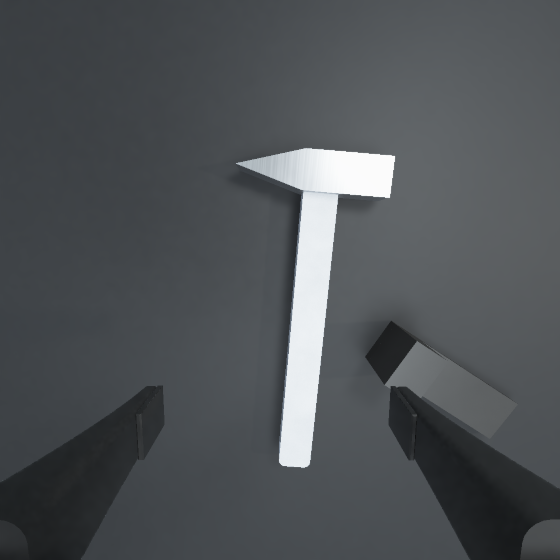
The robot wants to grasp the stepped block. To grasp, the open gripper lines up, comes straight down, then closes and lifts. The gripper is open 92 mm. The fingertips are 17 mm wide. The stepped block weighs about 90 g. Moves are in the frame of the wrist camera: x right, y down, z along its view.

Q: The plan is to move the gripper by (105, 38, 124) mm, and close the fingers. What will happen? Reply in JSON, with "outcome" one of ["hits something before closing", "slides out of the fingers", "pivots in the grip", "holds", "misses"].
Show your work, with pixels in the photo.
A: Open fingertips: (354, 392) and (470, 393)
Their height above the table: 34 mm
Way in: clear.
The fingers overlap it by 20 mm from their tips.
They meet a corner or a slope.
That's too steep for friction to hold.
Answer: {"outcome": "slides out of the fingers"}

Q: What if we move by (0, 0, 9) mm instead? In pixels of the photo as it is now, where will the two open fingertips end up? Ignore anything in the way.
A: (171, 396) and (382, 397)

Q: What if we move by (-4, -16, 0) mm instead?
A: (155, 366) and (380, 366)

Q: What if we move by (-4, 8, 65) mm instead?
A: (196, 377) and (347, 377)

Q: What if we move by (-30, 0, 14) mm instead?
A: (107, 393) and (311, 393)
